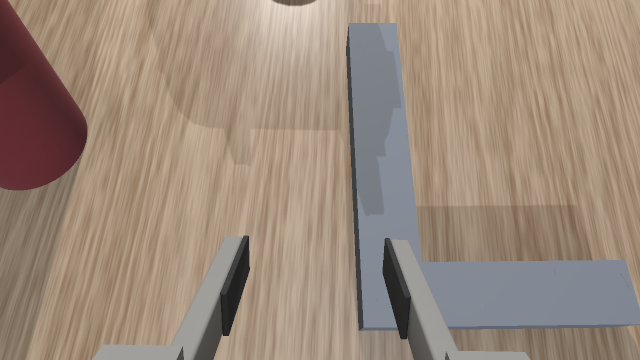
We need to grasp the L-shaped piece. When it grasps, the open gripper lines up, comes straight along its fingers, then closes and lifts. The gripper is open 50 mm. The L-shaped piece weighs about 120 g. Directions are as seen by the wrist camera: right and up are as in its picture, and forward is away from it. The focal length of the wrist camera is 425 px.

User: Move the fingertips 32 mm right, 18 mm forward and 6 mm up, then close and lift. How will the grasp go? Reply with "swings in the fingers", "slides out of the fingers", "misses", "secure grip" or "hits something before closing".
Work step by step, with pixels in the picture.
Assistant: Open fingertips: (332, 230) and (452, 232)
Their height above the table: 30 mm
Way in: clear.
Between the pads: nothing. They close 5 mm short of it.
Answer: misses
